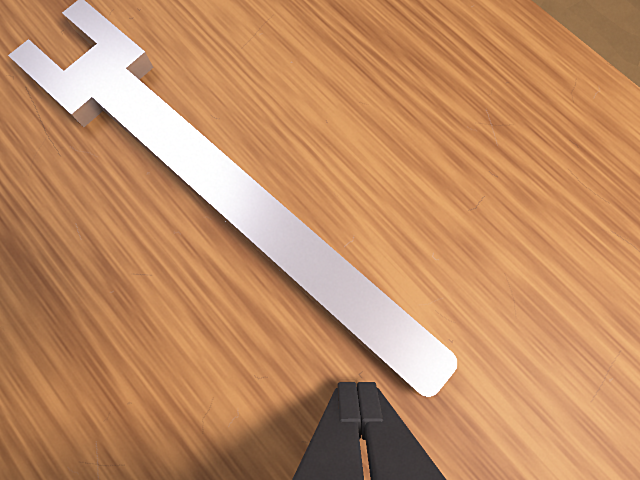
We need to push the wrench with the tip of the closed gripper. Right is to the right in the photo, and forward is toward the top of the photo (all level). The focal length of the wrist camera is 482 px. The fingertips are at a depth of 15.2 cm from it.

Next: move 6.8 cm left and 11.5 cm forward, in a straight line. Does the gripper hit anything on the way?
Yes.
